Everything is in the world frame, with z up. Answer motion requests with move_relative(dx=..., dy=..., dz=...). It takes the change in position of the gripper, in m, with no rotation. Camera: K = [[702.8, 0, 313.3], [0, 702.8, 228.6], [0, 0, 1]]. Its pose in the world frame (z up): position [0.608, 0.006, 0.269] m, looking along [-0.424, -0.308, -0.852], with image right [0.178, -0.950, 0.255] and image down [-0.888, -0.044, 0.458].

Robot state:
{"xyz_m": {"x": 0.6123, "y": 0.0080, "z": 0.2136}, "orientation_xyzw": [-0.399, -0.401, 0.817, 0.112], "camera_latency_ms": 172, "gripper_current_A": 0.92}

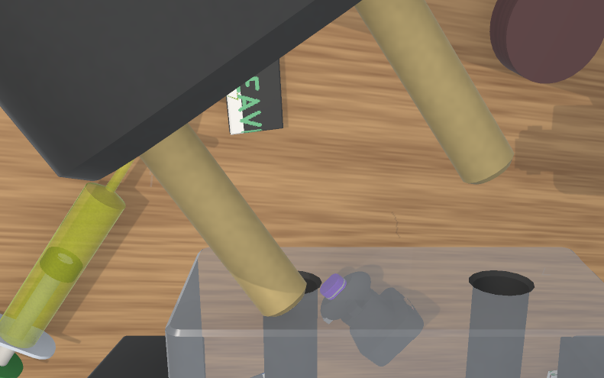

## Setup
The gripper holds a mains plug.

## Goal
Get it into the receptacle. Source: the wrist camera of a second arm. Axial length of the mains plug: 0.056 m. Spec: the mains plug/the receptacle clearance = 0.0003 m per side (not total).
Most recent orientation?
[-0.399, -0.401, 0.817, 0.112]
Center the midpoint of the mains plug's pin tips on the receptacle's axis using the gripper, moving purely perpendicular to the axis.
move_relative(dx=-0.0004, dy=-0.0032, dz=-0.0054)
